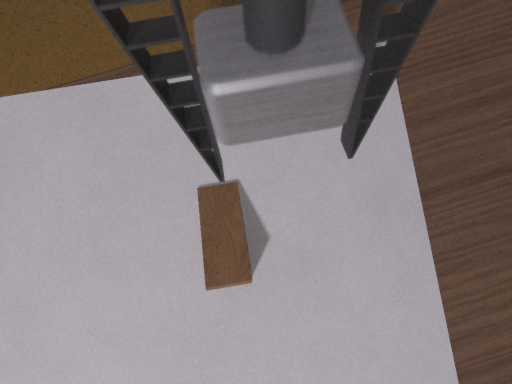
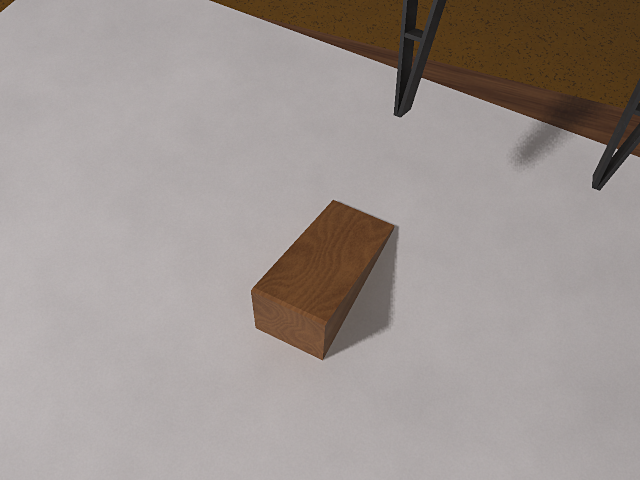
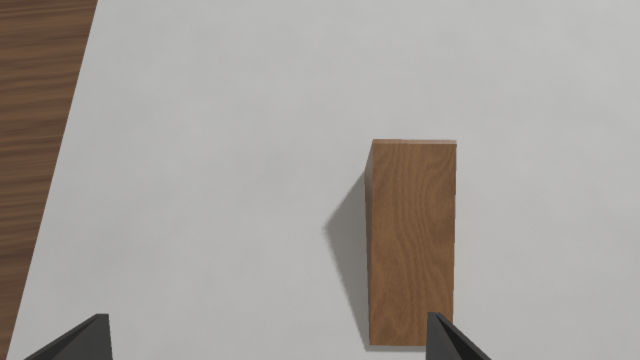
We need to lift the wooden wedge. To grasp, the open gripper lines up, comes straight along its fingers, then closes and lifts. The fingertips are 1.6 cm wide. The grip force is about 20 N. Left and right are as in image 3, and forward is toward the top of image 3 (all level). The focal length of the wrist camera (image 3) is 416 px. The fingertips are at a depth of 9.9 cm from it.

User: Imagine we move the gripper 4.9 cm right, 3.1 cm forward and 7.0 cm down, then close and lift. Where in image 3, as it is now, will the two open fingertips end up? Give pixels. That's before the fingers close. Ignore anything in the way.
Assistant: (318, 262) and (496, 261)

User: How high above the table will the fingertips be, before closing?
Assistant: 1.2 cm

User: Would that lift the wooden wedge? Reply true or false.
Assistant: true
